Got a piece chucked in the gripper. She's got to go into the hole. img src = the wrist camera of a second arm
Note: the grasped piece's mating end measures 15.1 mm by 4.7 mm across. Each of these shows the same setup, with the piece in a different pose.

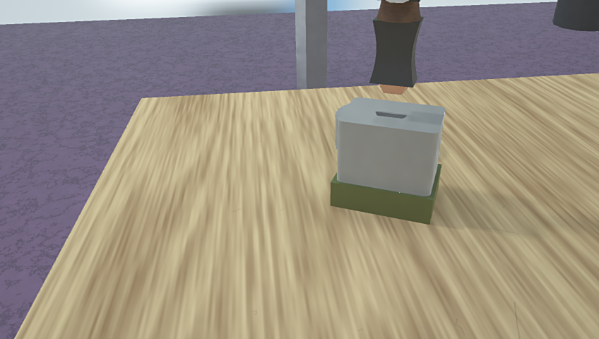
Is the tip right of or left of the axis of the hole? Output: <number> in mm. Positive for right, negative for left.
0.0
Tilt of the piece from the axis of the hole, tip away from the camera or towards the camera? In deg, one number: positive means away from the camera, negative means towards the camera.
0
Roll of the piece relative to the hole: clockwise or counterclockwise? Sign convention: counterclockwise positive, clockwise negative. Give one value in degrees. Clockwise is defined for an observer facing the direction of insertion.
0
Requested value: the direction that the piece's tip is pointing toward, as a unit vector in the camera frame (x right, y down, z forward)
[0.02, 0.87, 0.49]

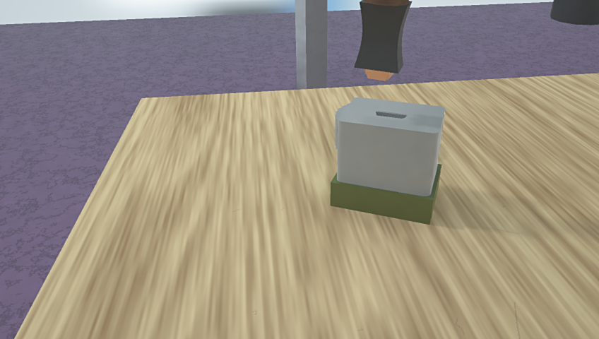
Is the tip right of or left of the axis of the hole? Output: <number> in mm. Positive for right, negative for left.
-7.7
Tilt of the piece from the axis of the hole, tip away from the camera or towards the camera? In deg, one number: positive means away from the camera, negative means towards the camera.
1
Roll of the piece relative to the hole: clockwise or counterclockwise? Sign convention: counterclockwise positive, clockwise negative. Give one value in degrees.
0
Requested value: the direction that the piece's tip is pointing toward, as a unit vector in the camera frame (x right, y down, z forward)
[-0.02, 0.86, 0.51]
